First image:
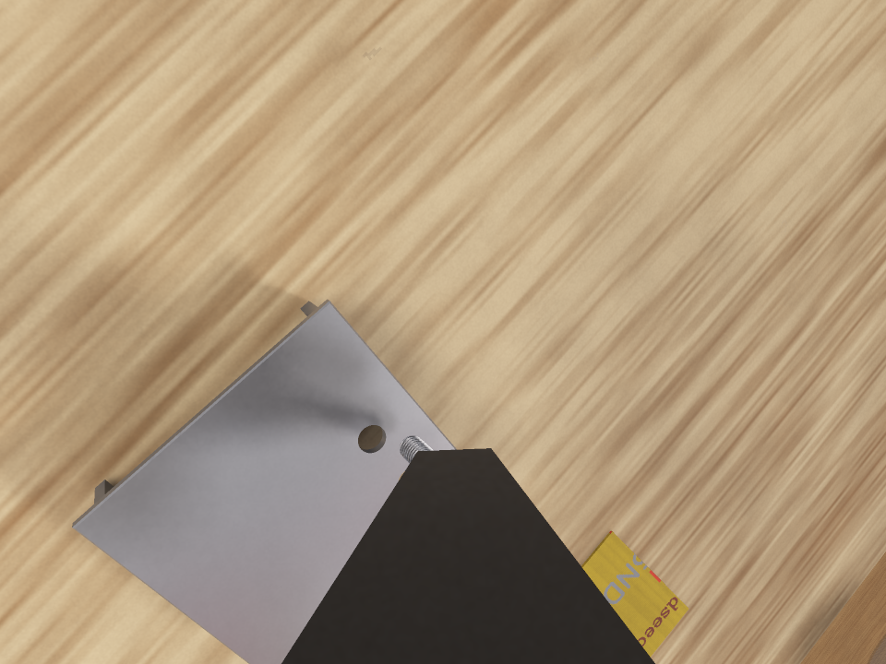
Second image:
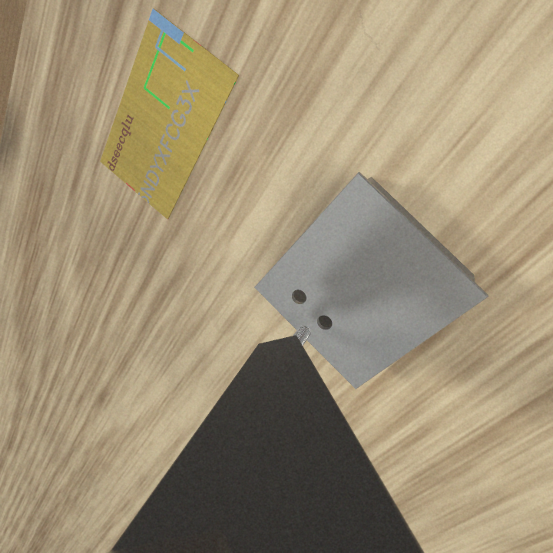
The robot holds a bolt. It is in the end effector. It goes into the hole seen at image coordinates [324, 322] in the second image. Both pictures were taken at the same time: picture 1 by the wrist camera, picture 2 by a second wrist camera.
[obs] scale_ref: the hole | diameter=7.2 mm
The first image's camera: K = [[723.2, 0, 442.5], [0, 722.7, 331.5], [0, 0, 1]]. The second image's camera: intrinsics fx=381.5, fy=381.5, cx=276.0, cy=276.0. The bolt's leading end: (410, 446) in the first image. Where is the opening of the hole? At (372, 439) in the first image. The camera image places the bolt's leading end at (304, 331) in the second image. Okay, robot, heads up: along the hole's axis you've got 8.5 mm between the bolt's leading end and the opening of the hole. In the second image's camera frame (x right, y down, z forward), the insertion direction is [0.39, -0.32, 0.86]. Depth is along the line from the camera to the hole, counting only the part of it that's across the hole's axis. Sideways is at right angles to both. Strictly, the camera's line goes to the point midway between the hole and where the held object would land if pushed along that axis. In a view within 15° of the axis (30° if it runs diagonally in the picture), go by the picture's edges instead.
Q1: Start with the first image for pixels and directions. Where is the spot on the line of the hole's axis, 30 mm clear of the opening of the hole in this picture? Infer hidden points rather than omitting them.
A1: (418, 489)
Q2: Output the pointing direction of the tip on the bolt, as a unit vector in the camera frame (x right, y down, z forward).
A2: [-0.41, -0.21, 0.89]
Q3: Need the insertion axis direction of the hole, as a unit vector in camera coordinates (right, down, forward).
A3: [-0.41, -0.21, 0.89]
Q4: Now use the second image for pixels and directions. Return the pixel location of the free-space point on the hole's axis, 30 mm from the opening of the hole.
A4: (302, 355)
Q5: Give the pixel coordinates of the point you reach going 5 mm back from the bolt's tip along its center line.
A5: (301, 336)
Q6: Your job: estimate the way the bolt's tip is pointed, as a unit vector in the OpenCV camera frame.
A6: [0.39, -0.32, 0.86]
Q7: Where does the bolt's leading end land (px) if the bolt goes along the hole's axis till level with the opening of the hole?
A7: (310, 322)
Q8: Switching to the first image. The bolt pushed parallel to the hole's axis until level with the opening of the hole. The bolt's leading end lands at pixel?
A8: (398, 434)
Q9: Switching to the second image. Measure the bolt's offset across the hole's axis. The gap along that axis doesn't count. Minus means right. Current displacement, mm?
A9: 5.0 mm
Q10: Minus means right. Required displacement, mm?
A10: -5.0 mm
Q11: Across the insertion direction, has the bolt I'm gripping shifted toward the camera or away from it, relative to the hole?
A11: It has shifted away from the camera.
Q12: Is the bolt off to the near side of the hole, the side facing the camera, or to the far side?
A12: far
